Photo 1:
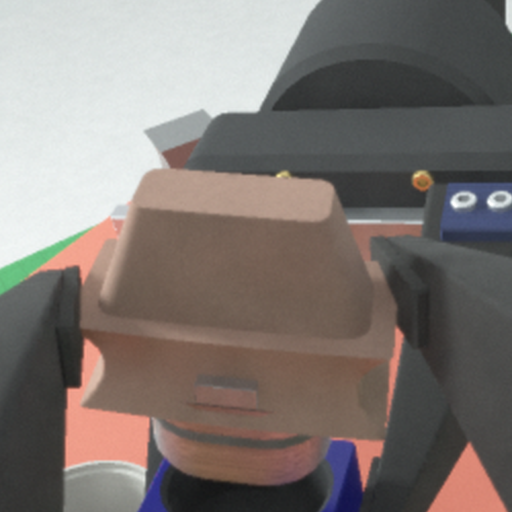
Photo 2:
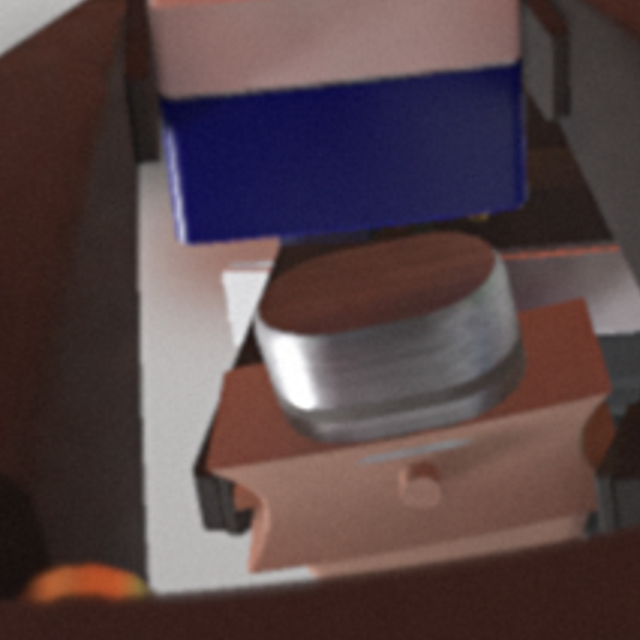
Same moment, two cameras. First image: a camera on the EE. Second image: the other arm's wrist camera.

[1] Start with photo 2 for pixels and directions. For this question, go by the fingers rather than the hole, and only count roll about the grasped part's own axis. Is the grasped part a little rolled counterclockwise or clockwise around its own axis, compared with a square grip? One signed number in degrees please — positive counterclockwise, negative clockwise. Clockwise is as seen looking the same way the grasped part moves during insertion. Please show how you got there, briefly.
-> Across its leading end, its midline runs from (258,305) to (494,257)
Square in the fingers, that would run from (266,286) to (491,276)
So it's rolled about 18° clockwise
Answer: -18
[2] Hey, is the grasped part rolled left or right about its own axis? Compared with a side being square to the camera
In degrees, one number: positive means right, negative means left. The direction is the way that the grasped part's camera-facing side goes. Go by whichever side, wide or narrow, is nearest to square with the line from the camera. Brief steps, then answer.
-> Across its leading end, its midline runs from (258,305) to (494,257)
Square to the camera, that would run from (258,313) to (492,250)
So it's rolled about 7° left
Answer: -7
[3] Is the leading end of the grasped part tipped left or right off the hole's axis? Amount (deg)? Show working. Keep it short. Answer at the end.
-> Leading end at (375,282)
30 mm back along its center line: (436,492)
If it were straight, that would be at (392,500)
The difference has a component of 43.9 px right
At about 8.65 px/mm, that's 43.9 / 8.65 = 5.1 mm
Its back end leans asin(5.1 / 30) = 10° that way, so its leading end points left
Answer: left, 10 deg
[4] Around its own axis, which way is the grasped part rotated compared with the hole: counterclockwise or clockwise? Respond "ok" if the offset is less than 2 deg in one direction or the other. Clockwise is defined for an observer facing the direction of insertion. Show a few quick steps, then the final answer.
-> Across its leading end, its midline runs from (258,305) to (494,257)
Matched to the hole, that would run from (258,313) to (491,249)
So it's rolled about 8° counterclockwise
Answer: counterclockwise
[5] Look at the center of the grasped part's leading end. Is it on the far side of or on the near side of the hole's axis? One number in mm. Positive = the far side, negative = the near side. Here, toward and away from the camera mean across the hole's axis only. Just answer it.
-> 2.1
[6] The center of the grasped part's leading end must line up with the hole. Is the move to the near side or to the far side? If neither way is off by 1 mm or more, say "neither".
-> near side
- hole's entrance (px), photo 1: (245,483)
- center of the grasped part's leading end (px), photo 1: (242,438)
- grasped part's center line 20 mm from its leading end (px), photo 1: (238,345)
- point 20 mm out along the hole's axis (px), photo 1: (220,400)
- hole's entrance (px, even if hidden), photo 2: (340,178)
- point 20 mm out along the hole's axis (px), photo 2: (354,344)
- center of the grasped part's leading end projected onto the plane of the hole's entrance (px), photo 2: (366,168)
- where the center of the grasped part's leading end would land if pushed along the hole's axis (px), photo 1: (258,493)
